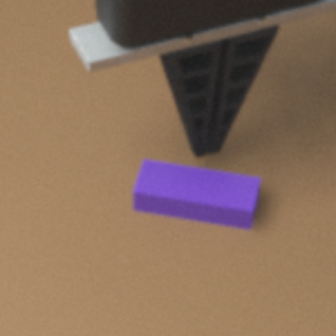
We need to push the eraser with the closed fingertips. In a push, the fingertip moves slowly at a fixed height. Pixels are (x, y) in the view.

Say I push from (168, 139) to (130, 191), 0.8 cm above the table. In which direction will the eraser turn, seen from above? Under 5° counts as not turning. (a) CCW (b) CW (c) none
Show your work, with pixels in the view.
In the view, it goes mostly down.
The center of mass is at (196, 194).
The push's line passes left of the center of mass.
Pushing down, left of the center of mass, turns it counterclockwise.
Answer: a
